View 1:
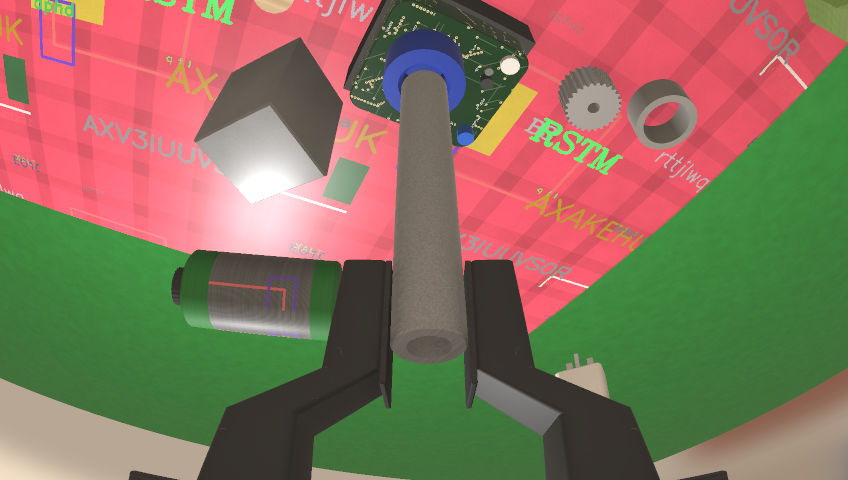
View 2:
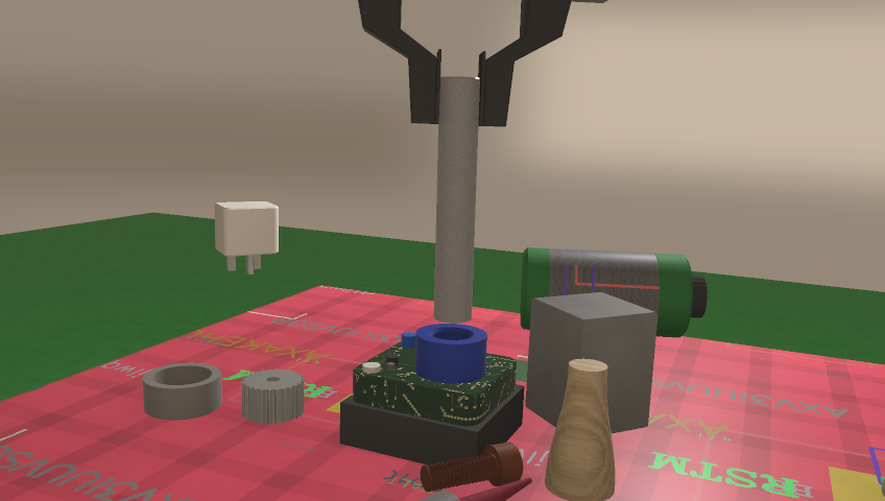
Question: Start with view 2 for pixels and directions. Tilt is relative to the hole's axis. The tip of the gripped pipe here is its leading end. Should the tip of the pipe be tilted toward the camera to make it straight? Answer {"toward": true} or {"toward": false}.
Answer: {"toward": true}
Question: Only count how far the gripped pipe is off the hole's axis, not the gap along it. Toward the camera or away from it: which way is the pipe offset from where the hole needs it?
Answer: Toward
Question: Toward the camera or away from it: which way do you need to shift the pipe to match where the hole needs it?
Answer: Away
